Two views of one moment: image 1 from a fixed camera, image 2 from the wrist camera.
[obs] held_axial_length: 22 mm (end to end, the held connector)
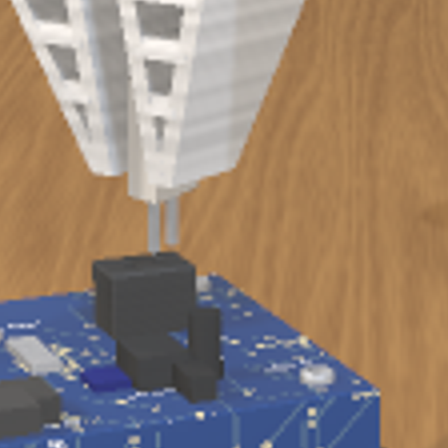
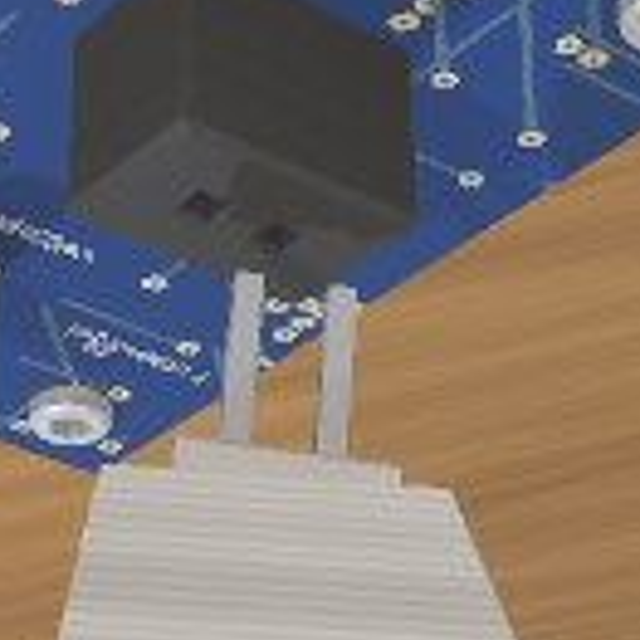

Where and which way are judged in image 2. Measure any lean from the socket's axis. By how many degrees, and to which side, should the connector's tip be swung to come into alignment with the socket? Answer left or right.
5 degrees, left

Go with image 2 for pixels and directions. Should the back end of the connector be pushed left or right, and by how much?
Right, 5°

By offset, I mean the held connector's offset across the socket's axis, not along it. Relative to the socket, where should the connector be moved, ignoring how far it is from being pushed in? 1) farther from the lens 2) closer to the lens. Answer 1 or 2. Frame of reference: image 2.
2

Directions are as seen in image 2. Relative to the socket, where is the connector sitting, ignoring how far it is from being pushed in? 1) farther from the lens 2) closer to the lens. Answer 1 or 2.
1

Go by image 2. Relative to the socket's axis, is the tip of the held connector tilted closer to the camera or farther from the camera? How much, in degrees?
Closer, 6 degrees

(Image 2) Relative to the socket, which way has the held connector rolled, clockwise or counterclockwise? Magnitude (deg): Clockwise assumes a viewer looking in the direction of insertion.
Counterclockwise, 29 degrees

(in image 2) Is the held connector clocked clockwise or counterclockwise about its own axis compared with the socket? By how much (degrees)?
Counterclockwise, 29 degrees
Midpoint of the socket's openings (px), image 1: (143,262)
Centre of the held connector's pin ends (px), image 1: (162,247)
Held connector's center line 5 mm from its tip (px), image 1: (162,209)
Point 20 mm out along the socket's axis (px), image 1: (137,100)
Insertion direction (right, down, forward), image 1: [0.00, 0.91, 0.42]
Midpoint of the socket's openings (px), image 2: (242,225)
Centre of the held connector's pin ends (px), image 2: (295,285)
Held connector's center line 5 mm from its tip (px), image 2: (284,410)
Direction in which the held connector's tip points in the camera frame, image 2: [0.09, -0.86, 0.50]
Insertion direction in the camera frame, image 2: [0.00, -0.80, 0.60]
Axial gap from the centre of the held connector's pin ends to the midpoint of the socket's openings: 2 mm
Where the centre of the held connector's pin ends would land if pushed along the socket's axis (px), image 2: (294,247)
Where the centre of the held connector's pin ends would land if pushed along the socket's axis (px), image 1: (162,260)

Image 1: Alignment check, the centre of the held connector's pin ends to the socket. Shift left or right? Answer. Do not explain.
Left
